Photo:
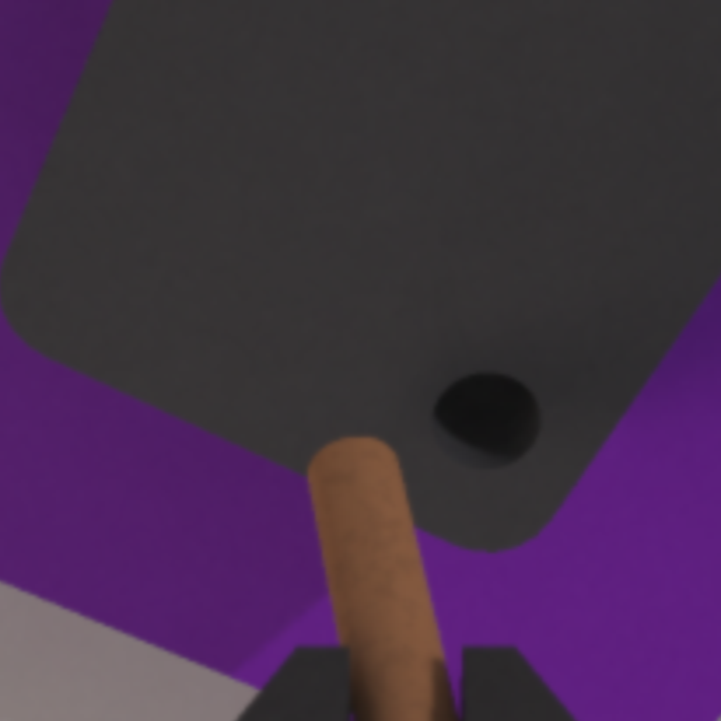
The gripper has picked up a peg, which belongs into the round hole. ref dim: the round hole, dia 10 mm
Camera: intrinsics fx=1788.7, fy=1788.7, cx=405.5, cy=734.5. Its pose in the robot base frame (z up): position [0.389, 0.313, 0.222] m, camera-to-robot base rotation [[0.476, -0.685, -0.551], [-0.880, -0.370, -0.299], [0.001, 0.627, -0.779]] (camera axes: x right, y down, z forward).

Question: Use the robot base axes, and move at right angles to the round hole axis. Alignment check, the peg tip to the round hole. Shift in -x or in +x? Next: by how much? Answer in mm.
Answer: +x, 5.4 mm
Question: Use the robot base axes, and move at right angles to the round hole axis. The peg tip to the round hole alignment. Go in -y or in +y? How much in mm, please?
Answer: -y, 10.7 mm
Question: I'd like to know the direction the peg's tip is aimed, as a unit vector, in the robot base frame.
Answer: [0.11, 0.24, -0.96]
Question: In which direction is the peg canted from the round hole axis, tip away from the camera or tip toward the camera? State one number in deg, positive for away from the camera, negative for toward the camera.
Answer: -12
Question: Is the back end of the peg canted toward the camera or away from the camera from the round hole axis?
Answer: away
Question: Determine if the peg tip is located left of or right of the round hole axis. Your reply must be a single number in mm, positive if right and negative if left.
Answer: -12.0
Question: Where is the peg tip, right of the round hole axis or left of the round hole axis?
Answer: left
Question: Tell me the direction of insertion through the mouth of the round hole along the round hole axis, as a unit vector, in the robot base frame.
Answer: [0.00, 0.00, -1.00]
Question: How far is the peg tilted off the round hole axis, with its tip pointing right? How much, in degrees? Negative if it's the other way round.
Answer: -9
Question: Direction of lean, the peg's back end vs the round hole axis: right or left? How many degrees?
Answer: right, 9°
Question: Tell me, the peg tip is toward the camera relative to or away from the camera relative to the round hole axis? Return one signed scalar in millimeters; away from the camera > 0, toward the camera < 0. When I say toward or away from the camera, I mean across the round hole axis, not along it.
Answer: -0.6
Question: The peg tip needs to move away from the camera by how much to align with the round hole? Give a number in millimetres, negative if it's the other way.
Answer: +0.6
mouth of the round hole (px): [486, 421]
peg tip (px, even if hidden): [351, 465]
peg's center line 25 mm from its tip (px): [397, 679]
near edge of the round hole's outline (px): [486, 372]
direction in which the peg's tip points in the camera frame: [-0.16, -0.77, 0.62]
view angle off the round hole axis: 29°
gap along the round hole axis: 8.3 mm
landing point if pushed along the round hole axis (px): [353, 418]
